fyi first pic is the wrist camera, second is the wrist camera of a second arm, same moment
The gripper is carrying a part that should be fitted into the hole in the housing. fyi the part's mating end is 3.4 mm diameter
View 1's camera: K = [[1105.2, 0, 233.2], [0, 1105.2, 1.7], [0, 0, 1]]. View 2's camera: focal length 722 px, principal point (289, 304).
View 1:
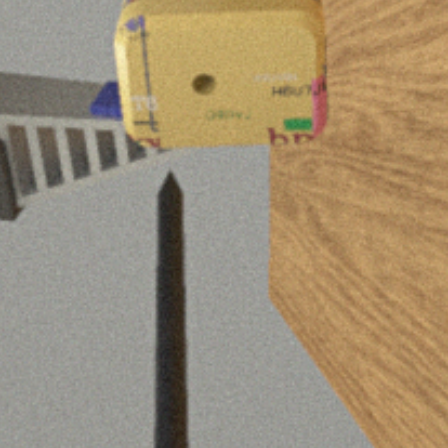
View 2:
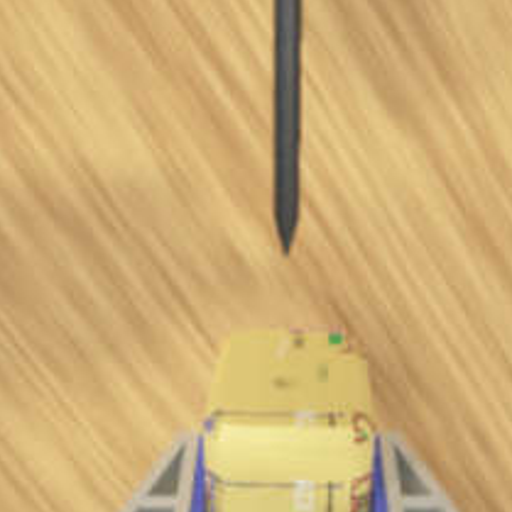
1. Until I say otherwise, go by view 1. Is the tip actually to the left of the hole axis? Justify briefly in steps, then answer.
Tip at (170, 171), hole at (204, 84)
Gap along the axis ≈ 21.6 mm
Pushed straight in, it lands at (180, 85)
Its miss has a component of 23.5 px left
Scale that way ≈ 6.63 px/mm
Offset = 23.5 / 6.63 = 3.5 mm
So: Yes
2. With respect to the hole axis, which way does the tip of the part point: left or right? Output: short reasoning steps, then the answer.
Tip at (170, 171)
30 mm back along its center line: (171, 334)
If it were straight, that would be at (151, 336)
The difference has a component of 19.7 px right
At about 9.12 px/mm, that's 19.7 / 9.12 = 2.2 mm
Its rear end leans asin(2.2 / 30) = 4° that way, so its tip points left
So: Left
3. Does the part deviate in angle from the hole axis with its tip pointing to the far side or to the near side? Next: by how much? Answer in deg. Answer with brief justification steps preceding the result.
If it were straight, the part would be seen about 37° from end-on
It's seen about 36° from end-on
Its rear end leans 37 - 36 = 1° to the near side, so its tip points to the far side
So: Far side, 1 degree
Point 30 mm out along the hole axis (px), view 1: (193, 210)
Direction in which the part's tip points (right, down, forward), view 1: [-0.05, -0.46, 0.89]
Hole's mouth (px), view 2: (285, 382)
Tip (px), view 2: (286, 255)
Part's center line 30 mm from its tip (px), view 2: (287, 8)
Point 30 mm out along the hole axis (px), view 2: (286, 185)
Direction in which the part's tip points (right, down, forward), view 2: [-0.01, 0.93, 0.36]
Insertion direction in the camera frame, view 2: [-0.01, 0.90, 0.43]
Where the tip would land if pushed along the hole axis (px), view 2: (285, 395)
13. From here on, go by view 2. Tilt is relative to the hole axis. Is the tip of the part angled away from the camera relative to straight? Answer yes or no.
no
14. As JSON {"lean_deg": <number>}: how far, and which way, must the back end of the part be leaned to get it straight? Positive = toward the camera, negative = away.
{"lean_deg": 4}
